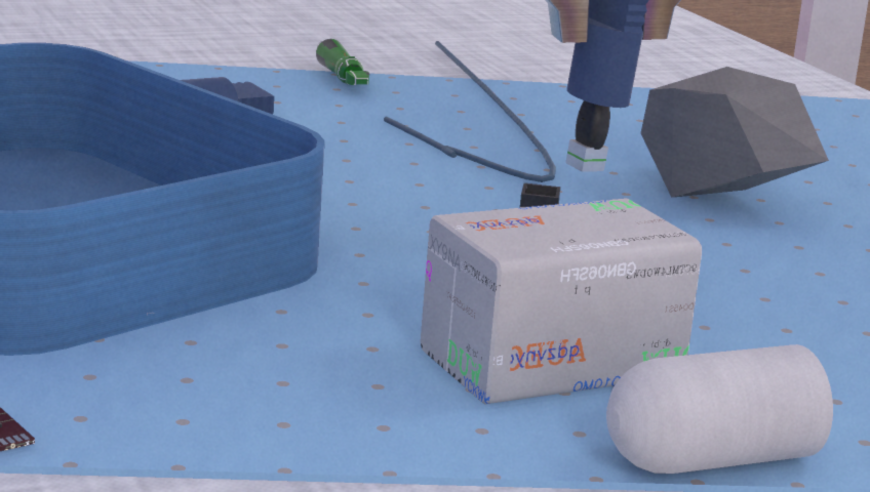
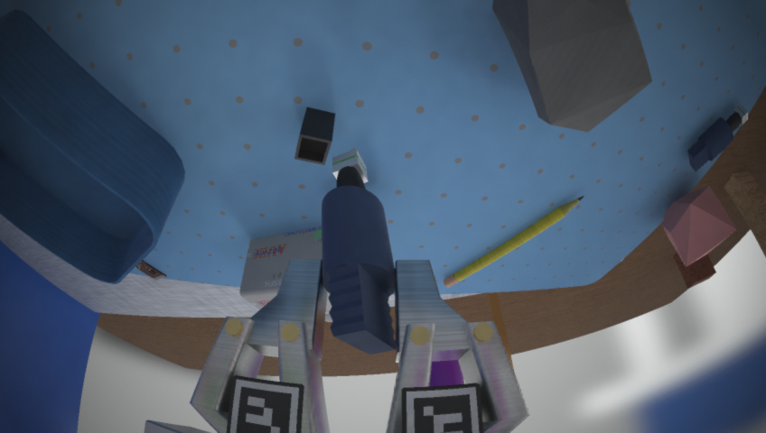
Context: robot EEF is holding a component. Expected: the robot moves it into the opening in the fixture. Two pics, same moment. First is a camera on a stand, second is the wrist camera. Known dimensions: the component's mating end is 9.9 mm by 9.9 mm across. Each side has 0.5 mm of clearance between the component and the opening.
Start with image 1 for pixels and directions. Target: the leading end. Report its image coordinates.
(584, 167)
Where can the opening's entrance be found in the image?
(541, 190)
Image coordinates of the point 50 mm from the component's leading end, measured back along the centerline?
(610, 30)
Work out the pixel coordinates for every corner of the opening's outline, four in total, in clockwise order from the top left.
(526, 184), (557, 187), (555, 196), (524, 193)
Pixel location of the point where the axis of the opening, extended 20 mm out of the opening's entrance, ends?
(546, 136)
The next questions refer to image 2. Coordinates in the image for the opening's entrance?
(312, 150)
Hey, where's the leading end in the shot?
(349, 161)
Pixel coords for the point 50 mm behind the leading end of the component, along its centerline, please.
(360, 277)
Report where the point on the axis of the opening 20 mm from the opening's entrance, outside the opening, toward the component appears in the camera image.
(306, 184)
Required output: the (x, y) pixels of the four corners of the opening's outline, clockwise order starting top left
(302, 137), (328, 143), (322, 162), (297, 157)
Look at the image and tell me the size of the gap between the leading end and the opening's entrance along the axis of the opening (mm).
8.6 mm
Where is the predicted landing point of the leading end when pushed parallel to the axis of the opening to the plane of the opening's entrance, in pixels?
(349, 147)
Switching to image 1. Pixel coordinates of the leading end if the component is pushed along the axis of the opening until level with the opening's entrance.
(582, 190)
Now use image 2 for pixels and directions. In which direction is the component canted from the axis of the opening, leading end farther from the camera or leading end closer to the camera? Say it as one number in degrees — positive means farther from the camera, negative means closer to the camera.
1
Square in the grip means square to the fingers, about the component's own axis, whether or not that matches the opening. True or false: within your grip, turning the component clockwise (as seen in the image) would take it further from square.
False
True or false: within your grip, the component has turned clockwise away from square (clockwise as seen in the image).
False
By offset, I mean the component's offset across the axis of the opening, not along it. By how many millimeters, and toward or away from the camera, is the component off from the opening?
3.2 mm toward the camera.
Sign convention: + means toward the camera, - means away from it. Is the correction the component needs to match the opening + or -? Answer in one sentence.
The correction is -.
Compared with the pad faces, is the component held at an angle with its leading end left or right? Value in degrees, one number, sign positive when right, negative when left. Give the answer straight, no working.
-8
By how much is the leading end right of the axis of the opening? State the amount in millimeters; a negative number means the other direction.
15.1
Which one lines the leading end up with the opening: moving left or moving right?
left
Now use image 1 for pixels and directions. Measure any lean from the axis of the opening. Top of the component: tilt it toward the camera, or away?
Toward
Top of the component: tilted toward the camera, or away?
Away
